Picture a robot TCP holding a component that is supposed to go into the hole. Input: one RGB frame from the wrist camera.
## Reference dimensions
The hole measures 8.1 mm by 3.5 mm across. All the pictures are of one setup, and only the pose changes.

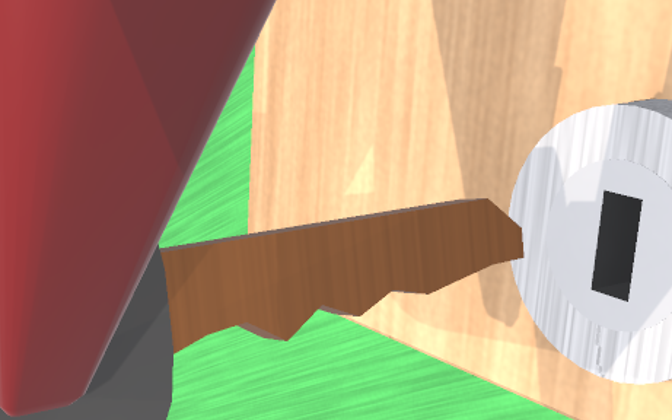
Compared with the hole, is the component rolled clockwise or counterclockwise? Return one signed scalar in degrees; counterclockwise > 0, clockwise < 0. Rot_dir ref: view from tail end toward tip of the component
13.5
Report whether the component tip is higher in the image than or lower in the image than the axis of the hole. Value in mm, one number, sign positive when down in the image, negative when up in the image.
-2
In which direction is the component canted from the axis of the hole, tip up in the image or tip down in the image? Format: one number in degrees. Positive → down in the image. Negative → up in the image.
0.0
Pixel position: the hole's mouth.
(616, 245)
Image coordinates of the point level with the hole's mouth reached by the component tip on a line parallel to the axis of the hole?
(603, 225)

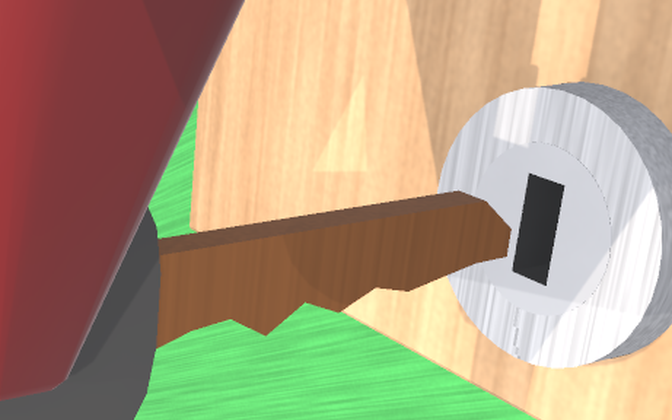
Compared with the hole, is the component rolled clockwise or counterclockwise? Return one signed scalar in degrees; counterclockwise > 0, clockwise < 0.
0.0
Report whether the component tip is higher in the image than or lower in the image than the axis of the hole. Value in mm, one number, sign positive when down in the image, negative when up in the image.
0
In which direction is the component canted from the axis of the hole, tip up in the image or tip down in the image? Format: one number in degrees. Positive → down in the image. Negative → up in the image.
0.0
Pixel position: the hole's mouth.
(537, 229)
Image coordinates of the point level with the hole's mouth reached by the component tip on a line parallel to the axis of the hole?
(537, 229)

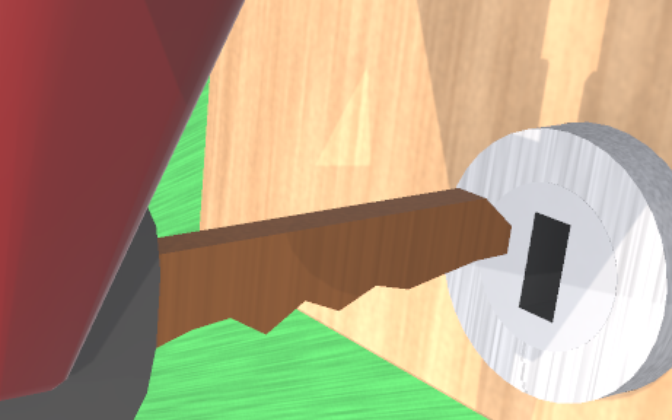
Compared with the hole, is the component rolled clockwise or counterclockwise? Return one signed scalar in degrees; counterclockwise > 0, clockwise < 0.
0.0
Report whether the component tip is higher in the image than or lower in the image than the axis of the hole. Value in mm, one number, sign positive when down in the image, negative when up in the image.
-3
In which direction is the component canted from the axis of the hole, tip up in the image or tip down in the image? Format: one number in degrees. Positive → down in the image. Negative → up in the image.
0.0
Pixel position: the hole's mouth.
(544, 267)
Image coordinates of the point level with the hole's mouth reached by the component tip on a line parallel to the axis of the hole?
(549, 224)

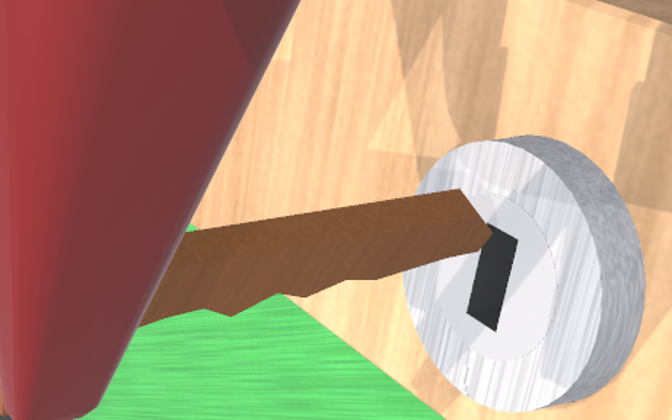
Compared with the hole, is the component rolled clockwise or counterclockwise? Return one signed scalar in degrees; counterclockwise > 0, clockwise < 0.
-26.1
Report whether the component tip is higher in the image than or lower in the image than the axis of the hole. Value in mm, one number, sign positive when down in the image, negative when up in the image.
-4
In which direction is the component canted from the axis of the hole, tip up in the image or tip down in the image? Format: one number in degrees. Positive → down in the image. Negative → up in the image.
-1.0
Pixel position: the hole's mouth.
(492, 277)
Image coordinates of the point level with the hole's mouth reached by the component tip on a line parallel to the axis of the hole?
(504, 224)

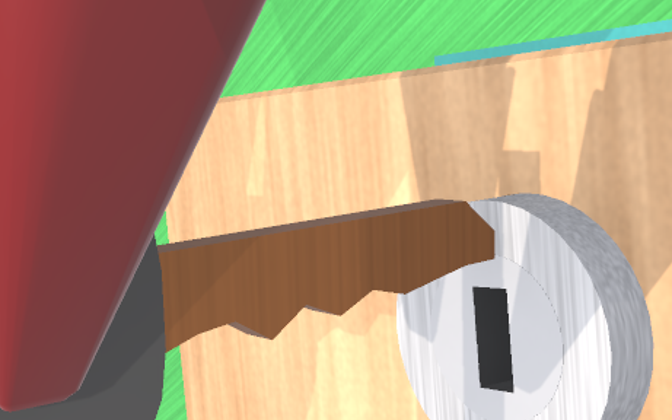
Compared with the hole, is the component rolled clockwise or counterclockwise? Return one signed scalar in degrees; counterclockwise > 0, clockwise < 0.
-4.6
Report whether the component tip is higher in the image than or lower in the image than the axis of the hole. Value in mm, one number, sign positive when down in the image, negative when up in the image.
-7
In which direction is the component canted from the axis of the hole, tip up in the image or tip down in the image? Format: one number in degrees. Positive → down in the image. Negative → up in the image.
-0.5
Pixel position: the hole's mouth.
(493, 339)
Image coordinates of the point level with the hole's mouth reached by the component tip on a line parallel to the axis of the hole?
(486, 241)

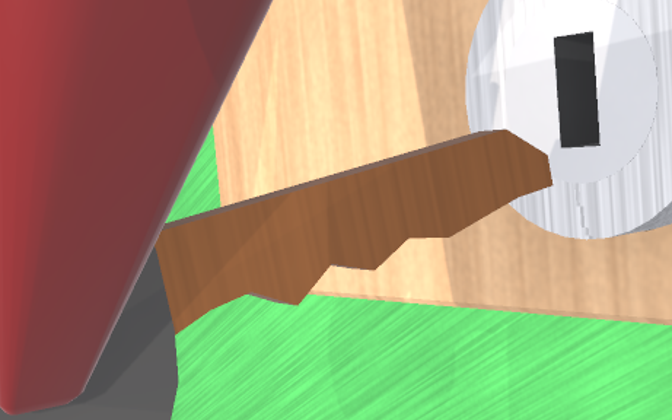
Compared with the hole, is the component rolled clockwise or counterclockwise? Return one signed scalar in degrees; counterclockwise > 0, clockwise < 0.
0.5
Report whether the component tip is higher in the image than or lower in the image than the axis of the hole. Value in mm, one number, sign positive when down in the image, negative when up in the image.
5
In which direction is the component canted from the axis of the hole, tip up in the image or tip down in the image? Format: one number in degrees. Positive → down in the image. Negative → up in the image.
-7.1
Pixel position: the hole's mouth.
(576, 90)
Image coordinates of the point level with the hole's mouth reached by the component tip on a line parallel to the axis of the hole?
(584, 163)

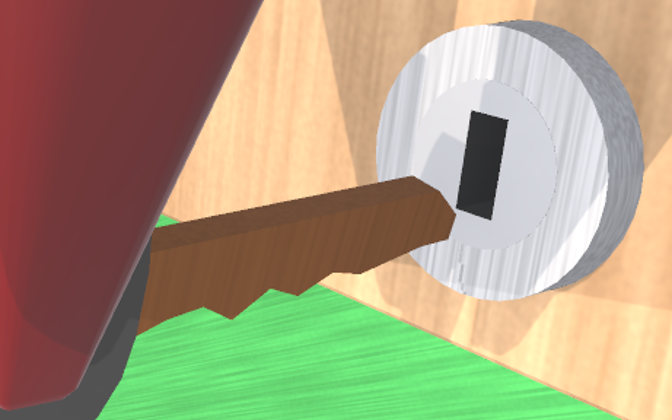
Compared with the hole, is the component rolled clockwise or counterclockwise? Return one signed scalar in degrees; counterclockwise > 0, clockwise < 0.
-10.8
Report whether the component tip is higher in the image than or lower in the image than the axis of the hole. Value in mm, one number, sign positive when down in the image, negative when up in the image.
3
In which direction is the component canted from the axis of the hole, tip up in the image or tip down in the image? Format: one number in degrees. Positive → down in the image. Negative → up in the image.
0.0
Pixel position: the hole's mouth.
(481, 165)
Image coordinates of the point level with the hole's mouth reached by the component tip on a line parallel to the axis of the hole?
(463, 213)
